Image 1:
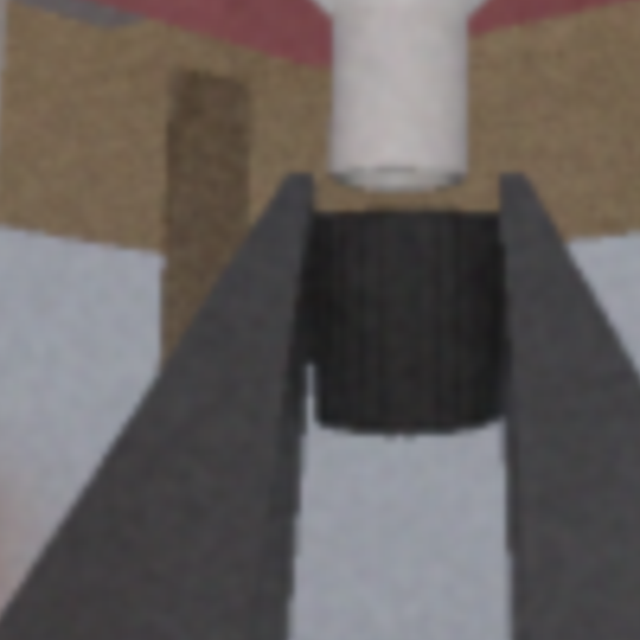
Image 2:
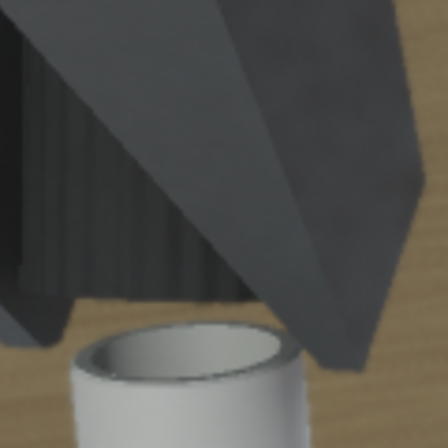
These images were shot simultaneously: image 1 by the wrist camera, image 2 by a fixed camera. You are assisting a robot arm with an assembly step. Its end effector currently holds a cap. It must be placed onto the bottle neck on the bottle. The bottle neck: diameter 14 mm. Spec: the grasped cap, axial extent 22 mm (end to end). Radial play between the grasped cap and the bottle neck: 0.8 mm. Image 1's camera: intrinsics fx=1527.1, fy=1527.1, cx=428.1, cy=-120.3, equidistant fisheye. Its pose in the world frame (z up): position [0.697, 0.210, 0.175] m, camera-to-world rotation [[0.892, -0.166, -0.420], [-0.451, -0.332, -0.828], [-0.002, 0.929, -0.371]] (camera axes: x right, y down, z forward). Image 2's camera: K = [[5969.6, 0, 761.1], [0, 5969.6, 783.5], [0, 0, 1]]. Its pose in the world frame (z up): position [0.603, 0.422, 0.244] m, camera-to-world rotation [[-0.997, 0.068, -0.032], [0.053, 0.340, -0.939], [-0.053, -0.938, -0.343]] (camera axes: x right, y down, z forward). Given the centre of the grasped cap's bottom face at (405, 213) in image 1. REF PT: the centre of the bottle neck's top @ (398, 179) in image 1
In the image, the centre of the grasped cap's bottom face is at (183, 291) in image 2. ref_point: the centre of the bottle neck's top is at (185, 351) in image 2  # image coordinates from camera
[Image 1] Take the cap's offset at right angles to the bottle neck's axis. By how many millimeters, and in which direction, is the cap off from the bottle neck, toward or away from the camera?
2 mm away from the camera
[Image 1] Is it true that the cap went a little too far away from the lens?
Yes
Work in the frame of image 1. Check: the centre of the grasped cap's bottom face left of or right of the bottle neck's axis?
right
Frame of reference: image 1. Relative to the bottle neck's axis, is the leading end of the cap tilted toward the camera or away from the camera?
toward
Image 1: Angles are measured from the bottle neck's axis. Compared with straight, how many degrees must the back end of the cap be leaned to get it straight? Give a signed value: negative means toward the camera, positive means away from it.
-12°
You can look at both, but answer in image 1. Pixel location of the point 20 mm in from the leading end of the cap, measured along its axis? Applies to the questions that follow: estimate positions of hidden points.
(406, 404)
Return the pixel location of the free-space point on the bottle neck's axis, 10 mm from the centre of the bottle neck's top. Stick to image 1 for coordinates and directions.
(397, 276)
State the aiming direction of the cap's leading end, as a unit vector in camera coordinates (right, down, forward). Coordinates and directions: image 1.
[-0.01, -0.99, 0.16]
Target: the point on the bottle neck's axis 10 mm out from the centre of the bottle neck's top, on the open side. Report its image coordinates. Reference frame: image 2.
(171, 190)
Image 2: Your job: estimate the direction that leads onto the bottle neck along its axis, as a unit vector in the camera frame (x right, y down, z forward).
[0.05, 0.94, 0.34]
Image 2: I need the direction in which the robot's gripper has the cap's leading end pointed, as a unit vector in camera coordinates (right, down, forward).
[-0.03, 0.99, 0.15]
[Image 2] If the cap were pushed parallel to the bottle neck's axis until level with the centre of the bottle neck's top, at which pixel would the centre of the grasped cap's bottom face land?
(187, 343)
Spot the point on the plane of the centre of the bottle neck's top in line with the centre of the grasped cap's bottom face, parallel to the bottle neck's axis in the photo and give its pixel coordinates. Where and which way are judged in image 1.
(405, 182)
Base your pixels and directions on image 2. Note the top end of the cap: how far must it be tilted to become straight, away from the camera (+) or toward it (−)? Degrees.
-11°
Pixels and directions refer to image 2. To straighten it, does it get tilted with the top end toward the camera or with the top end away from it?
Top toward
